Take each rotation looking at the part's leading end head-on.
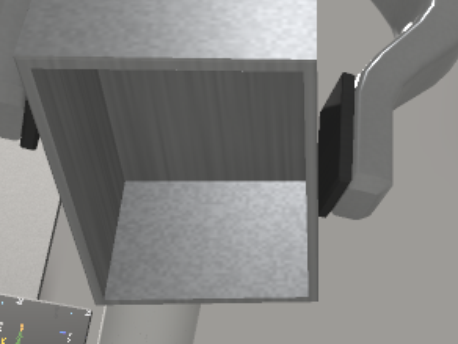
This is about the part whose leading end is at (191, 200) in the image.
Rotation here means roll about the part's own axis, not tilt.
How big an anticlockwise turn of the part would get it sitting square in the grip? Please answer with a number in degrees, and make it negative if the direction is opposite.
-20
